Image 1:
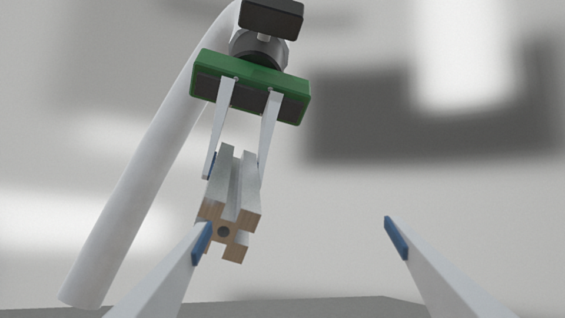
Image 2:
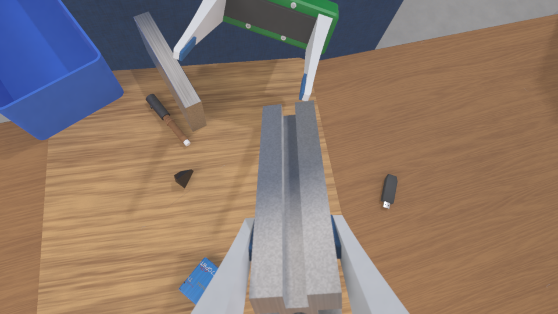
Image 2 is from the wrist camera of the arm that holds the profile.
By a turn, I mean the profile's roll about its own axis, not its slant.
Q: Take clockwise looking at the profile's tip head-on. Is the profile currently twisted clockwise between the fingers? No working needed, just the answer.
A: Yes
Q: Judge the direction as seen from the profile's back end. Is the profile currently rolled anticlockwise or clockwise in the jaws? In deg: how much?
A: Anticlockwise, 5°
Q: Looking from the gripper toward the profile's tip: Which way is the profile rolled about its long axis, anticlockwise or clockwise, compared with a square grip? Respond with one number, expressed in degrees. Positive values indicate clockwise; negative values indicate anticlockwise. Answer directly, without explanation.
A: -5
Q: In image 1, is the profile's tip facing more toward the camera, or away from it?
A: Toward
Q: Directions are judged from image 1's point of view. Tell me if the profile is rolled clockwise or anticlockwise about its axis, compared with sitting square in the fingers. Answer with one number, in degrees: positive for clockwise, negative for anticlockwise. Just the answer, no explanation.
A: 5
